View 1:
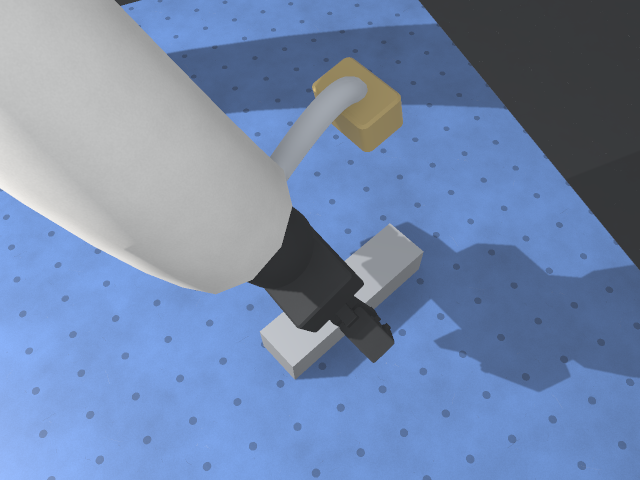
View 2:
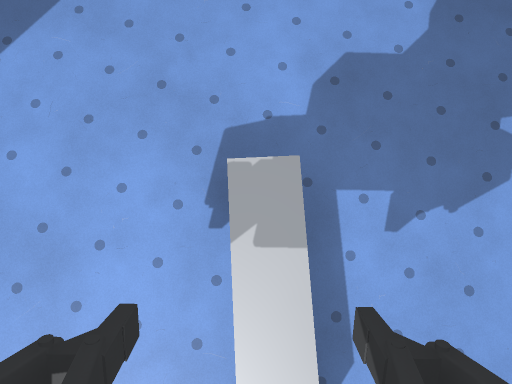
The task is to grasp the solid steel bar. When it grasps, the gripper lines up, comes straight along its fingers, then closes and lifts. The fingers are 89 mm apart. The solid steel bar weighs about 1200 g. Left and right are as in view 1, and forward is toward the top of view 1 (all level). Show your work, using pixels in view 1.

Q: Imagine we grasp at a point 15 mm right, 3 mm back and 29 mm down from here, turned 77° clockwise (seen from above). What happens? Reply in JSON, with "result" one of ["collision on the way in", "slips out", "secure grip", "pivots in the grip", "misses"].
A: Open fingertips: [310, 338] and [379, 256]
Their height above the table: 16 mm
Way in: a finger hits the solid steel bar at [288, 327].
Answer: {"result": "collision on the way in"}
